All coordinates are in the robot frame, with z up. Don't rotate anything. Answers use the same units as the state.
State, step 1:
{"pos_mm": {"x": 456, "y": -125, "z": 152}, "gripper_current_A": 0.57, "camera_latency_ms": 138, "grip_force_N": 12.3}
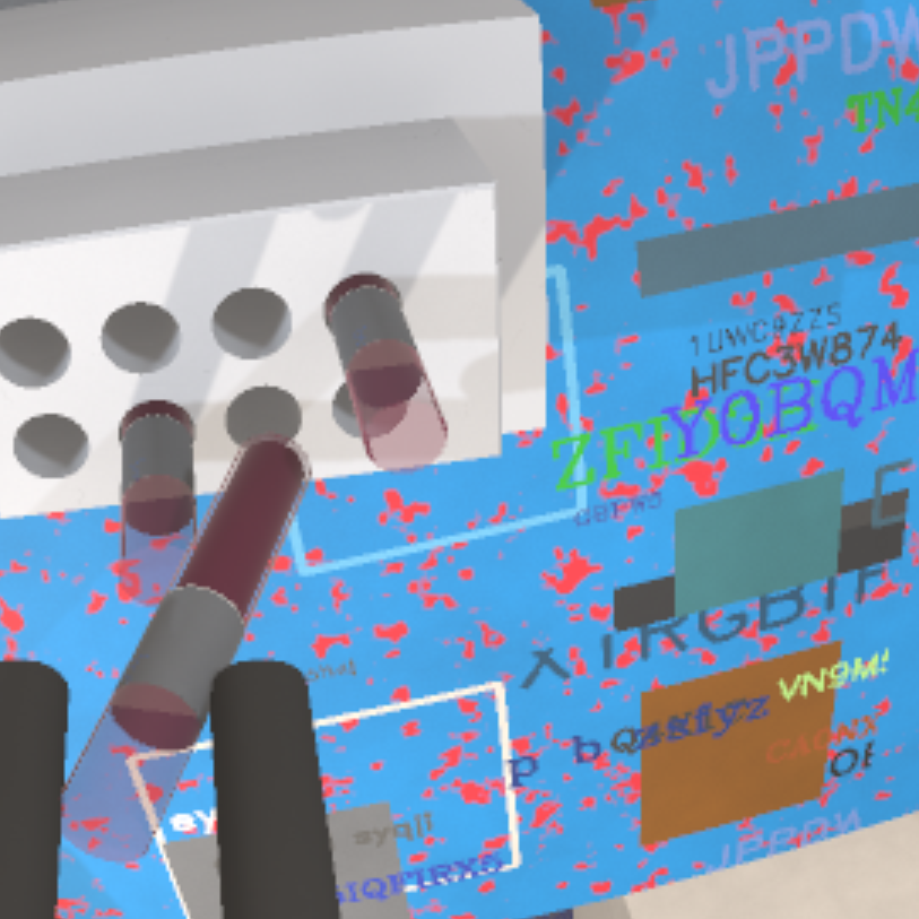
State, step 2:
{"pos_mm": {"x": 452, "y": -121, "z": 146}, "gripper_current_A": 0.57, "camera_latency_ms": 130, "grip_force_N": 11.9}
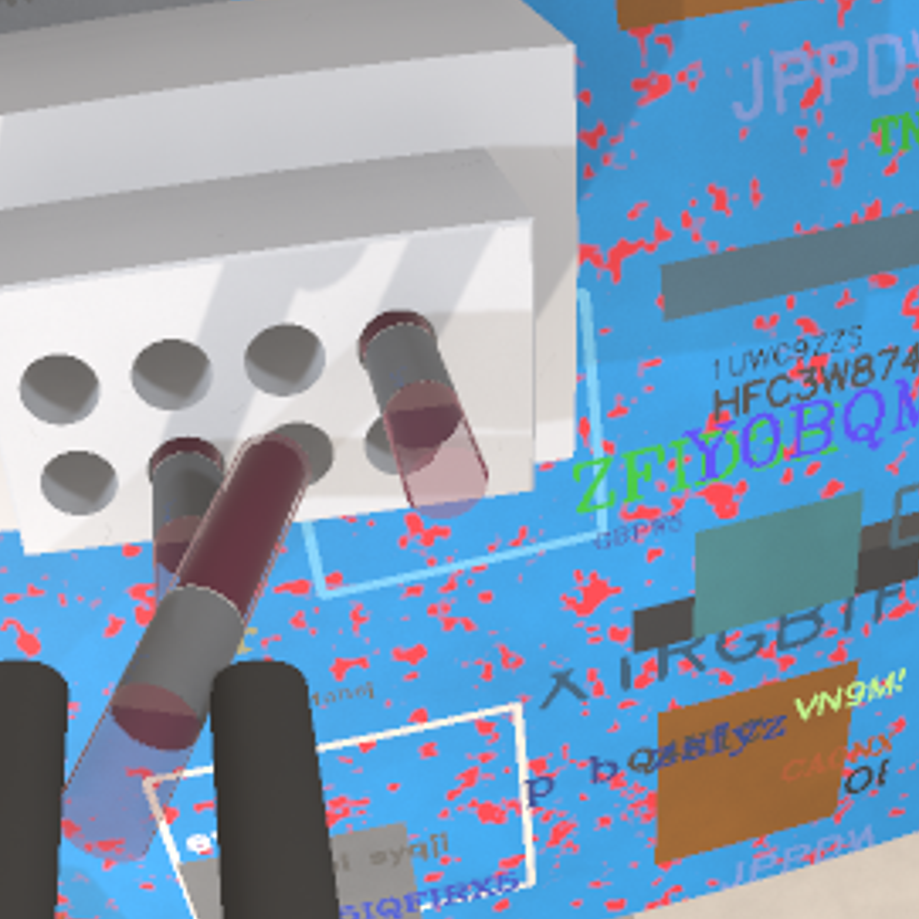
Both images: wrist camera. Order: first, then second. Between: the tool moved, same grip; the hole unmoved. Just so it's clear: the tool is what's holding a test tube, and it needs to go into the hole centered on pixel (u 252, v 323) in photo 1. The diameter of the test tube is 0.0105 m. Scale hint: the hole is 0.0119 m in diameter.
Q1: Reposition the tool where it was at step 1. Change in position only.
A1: {"x": 4, "y": -4, "z": 6}
